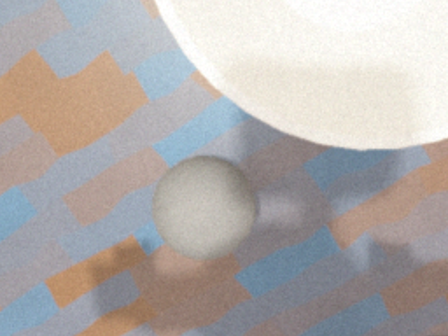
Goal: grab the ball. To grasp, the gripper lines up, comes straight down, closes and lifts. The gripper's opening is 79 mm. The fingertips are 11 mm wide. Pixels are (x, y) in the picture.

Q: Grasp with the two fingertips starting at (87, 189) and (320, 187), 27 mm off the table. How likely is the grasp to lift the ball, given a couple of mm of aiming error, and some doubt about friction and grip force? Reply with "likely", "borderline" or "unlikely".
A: borderline
